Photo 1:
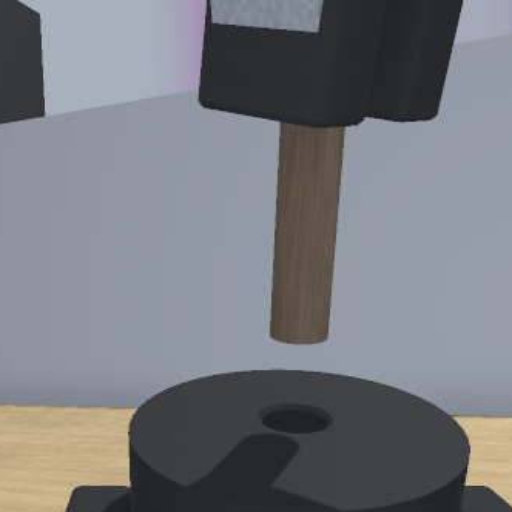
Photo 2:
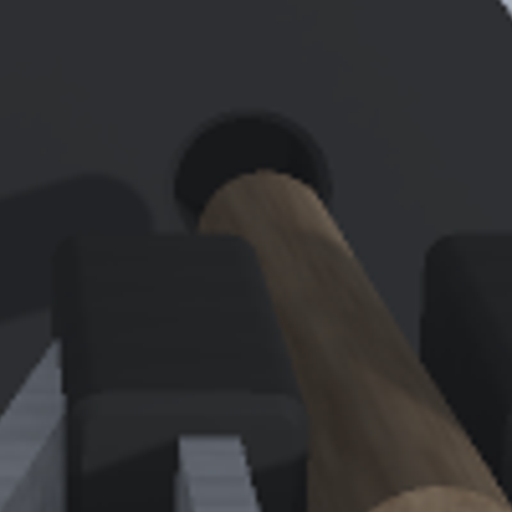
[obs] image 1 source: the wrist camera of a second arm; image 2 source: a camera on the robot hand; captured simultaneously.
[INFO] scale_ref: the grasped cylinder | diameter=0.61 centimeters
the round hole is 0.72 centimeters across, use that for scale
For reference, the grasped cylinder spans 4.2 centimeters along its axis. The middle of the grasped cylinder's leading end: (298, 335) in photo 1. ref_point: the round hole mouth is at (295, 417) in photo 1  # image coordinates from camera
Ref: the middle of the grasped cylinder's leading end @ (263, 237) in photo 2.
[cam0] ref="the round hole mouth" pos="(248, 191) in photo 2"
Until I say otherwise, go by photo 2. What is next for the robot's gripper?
It's lined up and straight, so slide it straight in.
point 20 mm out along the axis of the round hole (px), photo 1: (306, 234)
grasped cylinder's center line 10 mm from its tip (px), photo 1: (304, 239)
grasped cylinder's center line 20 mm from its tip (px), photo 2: (326, 363)
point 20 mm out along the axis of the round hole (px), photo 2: (300, 296)
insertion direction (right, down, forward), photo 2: [0.00, -0.16, 0.99]
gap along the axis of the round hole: 9.5 mm
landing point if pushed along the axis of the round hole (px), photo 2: (241, 191)
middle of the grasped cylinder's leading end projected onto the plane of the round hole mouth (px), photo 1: (293, 418)
